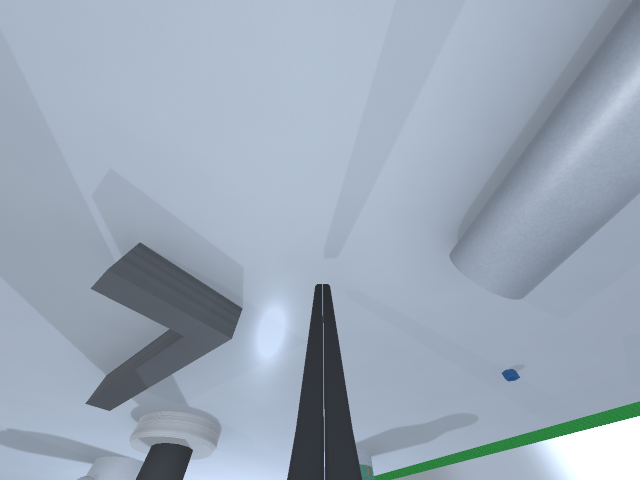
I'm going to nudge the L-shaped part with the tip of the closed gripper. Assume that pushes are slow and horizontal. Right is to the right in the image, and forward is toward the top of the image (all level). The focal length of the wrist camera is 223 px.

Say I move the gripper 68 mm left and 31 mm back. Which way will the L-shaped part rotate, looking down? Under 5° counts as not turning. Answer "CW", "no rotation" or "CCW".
no rotation

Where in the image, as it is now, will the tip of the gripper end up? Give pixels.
(212, 322)
